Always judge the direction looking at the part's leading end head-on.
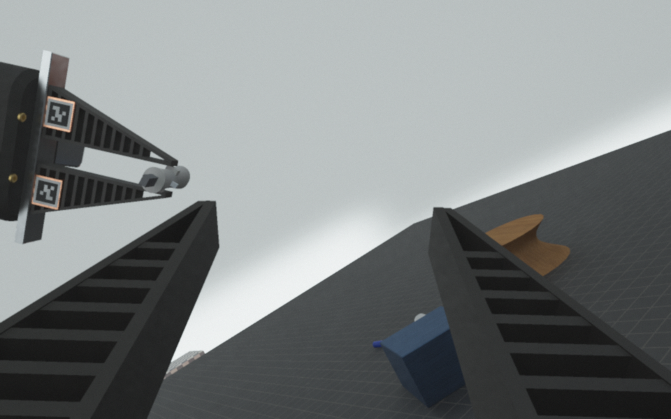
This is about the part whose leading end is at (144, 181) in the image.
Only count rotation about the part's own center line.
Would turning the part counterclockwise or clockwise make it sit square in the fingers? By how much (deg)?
Counterclockwise, 18.6 degrees
